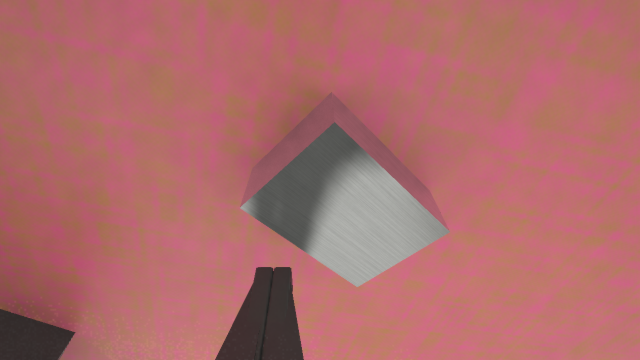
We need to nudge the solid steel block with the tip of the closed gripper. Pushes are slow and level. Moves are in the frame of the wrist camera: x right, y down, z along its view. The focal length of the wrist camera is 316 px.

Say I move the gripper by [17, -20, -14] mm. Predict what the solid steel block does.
It slides along with almost no turn.

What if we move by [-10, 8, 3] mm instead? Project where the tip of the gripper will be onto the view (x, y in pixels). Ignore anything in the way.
[247, 297]
